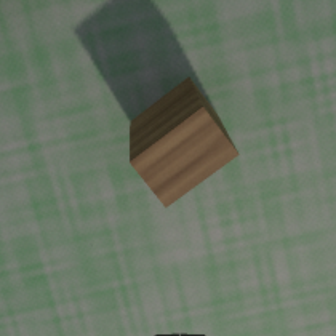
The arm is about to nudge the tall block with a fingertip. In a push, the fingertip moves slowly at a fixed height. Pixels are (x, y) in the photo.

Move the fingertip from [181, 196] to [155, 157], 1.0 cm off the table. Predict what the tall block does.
It slides, and turns clockwise by about 15° (seen from above).
